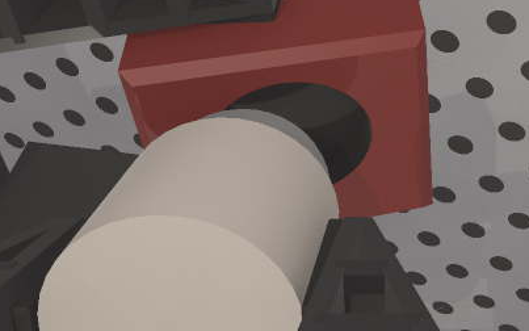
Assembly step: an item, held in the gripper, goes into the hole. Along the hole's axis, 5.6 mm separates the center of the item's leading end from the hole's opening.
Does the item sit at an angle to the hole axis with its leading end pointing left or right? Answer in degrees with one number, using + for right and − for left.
14
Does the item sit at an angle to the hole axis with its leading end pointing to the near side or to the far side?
far side
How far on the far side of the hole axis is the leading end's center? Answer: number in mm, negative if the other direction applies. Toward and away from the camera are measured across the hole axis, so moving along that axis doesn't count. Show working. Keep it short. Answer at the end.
Leading end at [249, 178], hole at [291, 142]
Gap along the axis ≈ 5.6 mm
Pushed straight in, it lands at [251, 152]
Its miss has a component of 7.4 px to the far side
Scale that way ≈ 4.3 px/mm
Offset = 7.4 / 4.3 = 1.7 mm
Final answer: 1.7
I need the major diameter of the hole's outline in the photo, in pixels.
165
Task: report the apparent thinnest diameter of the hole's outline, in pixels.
113
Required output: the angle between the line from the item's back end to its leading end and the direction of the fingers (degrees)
0
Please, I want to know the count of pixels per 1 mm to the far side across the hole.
4.3
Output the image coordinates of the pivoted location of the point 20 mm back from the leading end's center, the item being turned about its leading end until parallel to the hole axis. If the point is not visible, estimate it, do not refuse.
[244, 293]
